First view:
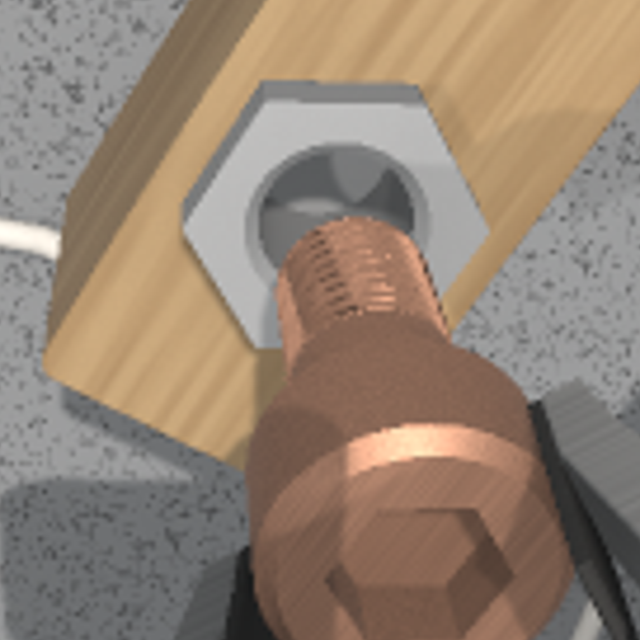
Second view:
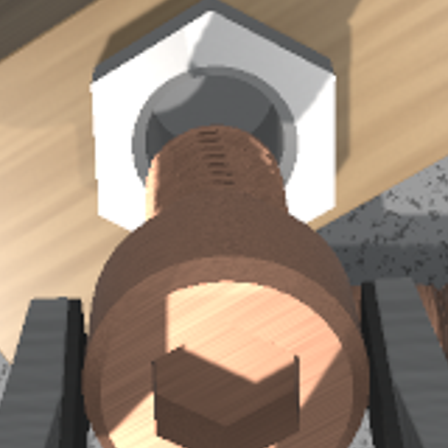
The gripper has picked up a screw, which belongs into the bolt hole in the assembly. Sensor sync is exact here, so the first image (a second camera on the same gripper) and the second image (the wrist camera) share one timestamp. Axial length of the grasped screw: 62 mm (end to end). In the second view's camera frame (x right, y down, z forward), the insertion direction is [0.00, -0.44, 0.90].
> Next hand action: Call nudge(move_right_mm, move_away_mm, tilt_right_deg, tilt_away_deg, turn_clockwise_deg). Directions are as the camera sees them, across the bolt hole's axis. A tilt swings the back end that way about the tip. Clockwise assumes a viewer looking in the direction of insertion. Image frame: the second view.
nudge(0.3, 0.0, 0, 0, 0)
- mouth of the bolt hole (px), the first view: (337,229)
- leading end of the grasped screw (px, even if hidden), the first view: (352,284)
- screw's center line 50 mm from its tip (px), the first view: (404,507)
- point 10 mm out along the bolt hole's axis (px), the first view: (344,261)
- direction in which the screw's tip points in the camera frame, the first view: [-0.14, -0.55, 0.82]
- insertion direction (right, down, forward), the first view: [-0.14, -0.55, 0.82]
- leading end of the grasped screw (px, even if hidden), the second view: (215,187)
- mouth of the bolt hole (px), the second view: (214,146)
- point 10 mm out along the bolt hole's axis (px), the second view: (216,169)
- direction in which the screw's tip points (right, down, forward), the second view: [0.00, -0.44, 0.90]
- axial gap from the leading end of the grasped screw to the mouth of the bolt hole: 17 mm
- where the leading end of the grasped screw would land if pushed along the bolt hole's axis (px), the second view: (213,146)
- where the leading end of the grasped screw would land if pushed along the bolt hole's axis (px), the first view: (339,228)

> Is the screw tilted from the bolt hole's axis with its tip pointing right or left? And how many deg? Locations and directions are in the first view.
0 degrees
